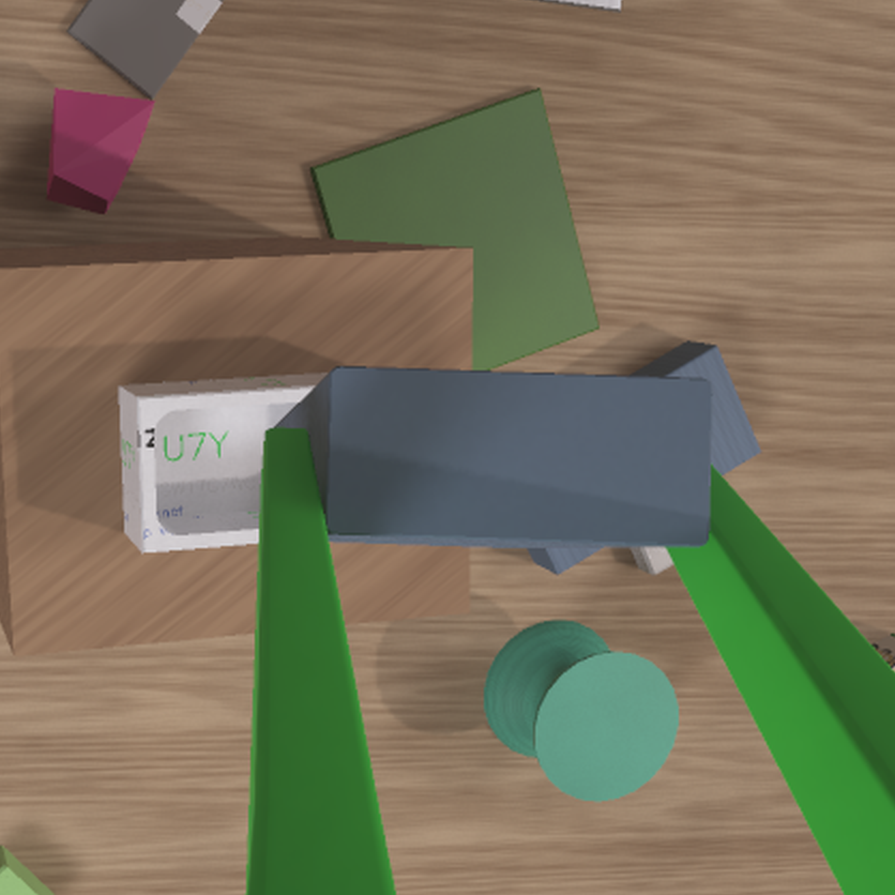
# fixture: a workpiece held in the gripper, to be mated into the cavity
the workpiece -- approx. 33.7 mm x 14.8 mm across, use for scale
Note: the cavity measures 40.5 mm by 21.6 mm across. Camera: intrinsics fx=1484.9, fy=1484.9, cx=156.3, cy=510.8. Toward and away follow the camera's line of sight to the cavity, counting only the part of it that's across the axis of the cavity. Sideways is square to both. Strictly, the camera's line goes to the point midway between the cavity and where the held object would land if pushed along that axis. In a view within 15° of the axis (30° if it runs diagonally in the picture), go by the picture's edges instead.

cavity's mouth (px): (270, 466)
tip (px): (394, 488)
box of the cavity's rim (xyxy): [153, 396, 382, 537]
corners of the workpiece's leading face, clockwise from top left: (268, 427), (523, 436), (520, 548), (265, 539)
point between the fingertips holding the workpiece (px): (472, 457)
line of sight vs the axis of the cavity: 19°
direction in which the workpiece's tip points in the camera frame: [-0.01, 0.03, 1.00]
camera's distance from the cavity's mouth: 25.6 cm
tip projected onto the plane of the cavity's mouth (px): (268, 424)
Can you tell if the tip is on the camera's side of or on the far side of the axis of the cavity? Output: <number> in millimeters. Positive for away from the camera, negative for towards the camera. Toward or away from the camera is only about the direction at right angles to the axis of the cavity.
-4.0
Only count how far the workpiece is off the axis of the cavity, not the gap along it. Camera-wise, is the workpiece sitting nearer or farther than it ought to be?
nearer
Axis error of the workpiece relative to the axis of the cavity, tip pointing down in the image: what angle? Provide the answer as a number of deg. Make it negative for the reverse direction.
6
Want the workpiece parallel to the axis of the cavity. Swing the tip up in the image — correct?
yes
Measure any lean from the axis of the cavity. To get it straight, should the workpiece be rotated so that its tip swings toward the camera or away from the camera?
Toward the camera
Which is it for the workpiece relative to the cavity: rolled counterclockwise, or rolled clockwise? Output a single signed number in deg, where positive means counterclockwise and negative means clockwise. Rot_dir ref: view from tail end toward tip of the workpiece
-5
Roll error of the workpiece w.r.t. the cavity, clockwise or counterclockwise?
clockwise
